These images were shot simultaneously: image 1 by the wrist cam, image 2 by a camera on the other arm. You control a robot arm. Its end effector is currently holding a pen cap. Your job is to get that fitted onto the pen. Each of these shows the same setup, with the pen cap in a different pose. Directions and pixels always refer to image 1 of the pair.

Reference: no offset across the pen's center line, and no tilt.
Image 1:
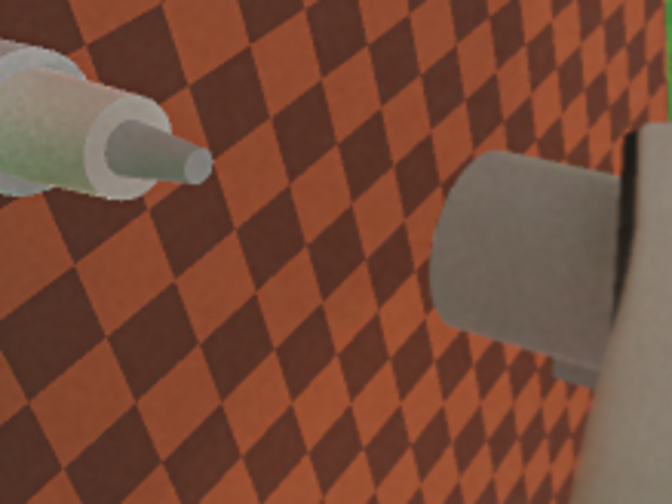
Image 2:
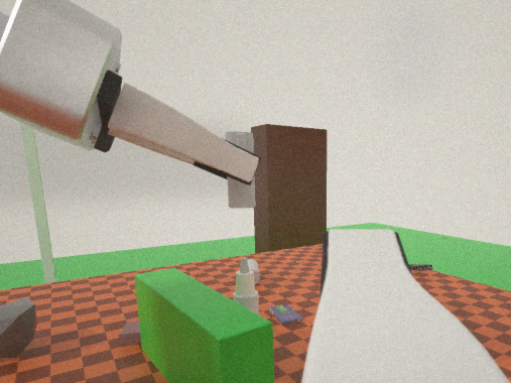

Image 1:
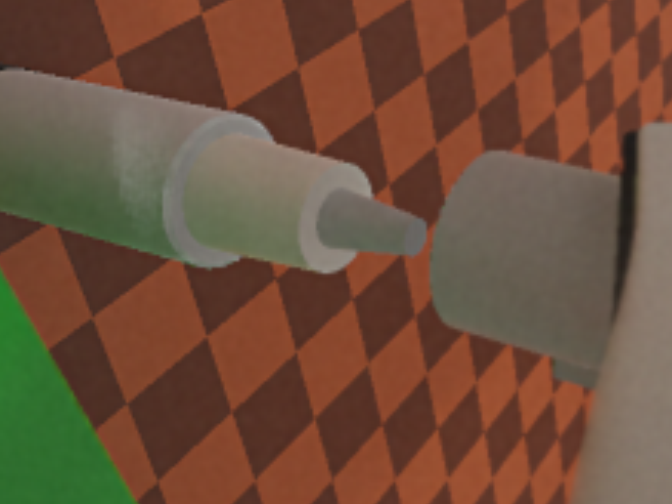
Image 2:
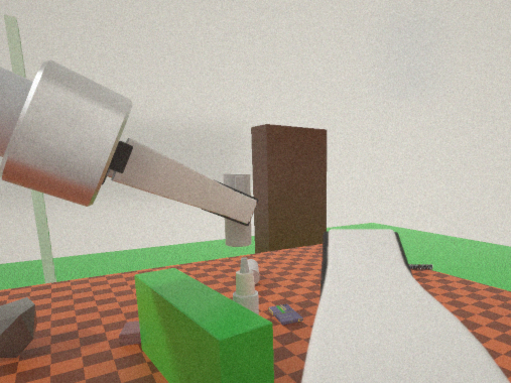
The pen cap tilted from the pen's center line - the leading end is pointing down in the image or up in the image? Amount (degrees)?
Up, 1 degree

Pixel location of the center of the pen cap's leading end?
(479, 238)

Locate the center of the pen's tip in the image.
(415, 237)
